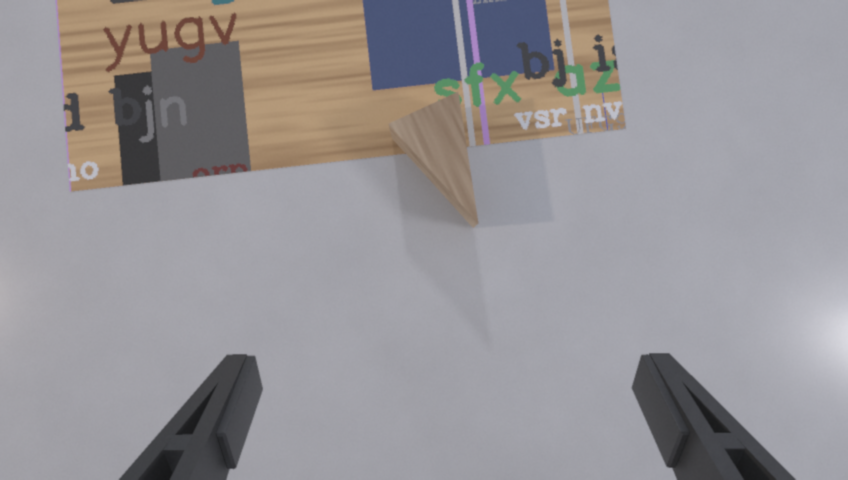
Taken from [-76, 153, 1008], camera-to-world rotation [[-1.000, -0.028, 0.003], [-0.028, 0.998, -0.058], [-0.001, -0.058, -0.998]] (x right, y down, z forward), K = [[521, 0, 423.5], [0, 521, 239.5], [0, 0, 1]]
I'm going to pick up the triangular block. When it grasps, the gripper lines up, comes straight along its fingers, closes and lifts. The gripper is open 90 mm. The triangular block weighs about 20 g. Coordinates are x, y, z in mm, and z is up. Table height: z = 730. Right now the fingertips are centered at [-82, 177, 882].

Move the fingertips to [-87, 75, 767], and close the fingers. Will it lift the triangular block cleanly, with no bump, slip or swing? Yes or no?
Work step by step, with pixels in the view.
Open fingertips: [357, 104] and [548, 104]
Their height above the table: 37 mm
Way in: clear.
Between the pads: nothing. They close 7 mm short of it.
Answer: No
